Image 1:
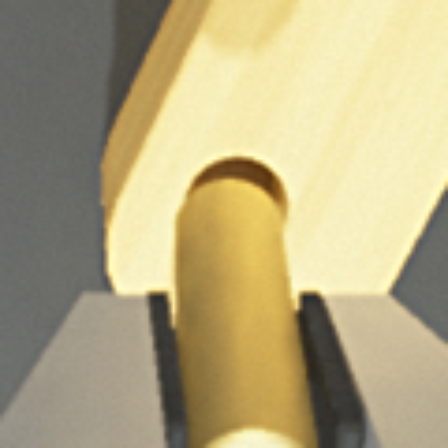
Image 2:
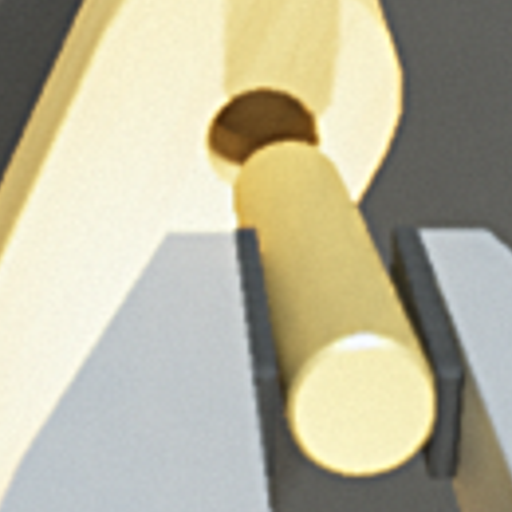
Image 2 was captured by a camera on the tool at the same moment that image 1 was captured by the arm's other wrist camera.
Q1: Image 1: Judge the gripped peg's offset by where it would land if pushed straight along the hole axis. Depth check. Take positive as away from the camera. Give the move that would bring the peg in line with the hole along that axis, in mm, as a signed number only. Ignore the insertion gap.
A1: +1.4

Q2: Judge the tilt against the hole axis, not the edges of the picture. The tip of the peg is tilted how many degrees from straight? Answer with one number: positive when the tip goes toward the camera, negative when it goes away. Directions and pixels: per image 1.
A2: +6°

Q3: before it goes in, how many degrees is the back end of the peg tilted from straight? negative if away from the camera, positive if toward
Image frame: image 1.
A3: -6°

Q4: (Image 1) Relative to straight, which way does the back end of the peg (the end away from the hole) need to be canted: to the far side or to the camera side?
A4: Camera side

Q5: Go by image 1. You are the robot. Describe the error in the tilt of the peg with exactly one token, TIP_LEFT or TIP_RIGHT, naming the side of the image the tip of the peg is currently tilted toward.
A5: TIP_RIGHT

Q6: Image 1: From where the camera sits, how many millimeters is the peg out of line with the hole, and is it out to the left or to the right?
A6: 1.4 mm, to the left

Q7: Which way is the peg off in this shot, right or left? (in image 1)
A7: It's off to the left.

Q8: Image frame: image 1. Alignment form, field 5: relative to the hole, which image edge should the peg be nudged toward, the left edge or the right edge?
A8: Right edge
